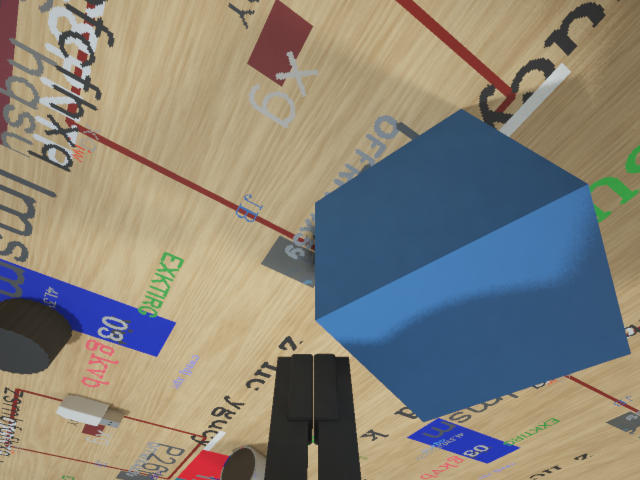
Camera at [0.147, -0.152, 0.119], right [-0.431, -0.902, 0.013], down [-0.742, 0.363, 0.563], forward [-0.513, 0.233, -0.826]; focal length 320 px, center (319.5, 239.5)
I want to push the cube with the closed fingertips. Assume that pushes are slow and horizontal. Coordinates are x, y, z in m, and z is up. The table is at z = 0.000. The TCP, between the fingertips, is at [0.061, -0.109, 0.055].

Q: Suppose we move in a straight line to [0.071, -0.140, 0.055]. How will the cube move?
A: It slides, and turns clockwise by about 10° (seen from above).

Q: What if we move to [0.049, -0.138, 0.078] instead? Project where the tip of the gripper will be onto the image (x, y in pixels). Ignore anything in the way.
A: [425, 438]

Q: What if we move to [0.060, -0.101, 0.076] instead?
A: [287, 442]

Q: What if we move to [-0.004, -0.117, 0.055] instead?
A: [396, 443]

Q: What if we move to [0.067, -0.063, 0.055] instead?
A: [190, 394]
